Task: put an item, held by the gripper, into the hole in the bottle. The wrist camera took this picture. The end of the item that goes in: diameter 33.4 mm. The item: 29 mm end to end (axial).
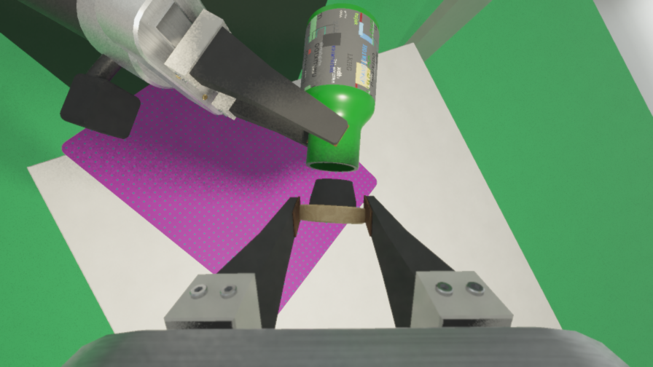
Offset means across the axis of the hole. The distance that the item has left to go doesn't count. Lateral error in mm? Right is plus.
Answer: 2.2 mm
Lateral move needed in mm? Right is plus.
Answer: -2.2 mm
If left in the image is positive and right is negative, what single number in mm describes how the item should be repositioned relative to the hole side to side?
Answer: +2.2 mm
